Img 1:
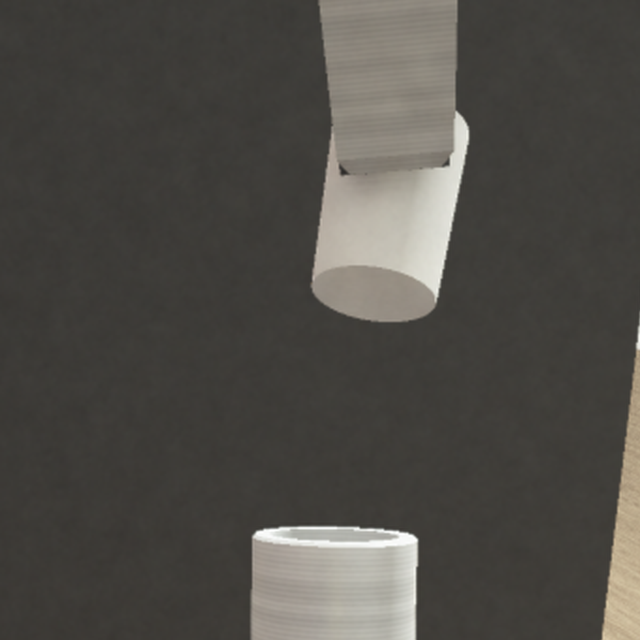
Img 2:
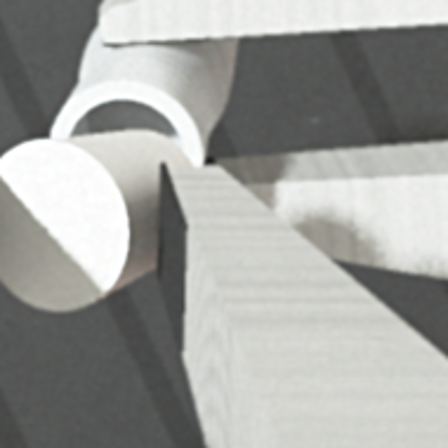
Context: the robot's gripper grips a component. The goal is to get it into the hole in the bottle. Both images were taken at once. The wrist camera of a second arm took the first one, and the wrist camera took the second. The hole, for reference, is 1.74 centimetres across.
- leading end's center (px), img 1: (373, 295)
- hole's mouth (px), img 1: (334, 534)
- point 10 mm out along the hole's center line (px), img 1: (336, 459)
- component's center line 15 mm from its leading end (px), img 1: (390, 190)
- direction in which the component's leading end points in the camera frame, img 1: [-0.17, 0.95, -0.26]
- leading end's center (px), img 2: (143, 196)
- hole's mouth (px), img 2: (125, 157)
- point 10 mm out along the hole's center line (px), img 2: (117, 177)
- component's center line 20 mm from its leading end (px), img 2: (67, 220)
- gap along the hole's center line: 31.1 mm
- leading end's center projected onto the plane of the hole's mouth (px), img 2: (163, 129)
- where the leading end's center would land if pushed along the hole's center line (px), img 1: (367, 539)
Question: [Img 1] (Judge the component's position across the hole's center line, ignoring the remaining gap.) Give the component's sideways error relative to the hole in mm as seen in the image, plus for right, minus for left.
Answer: +4.3 mm
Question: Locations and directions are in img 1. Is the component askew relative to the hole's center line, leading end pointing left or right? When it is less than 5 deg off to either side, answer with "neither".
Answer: left
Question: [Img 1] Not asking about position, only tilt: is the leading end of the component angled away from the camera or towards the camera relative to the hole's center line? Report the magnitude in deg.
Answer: towards, 19 deg
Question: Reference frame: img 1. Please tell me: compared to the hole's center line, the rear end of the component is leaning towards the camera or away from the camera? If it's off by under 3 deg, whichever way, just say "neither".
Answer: away
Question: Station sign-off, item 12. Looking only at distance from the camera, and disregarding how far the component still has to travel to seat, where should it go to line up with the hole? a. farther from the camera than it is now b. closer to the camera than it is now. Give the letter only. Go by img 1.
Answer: a
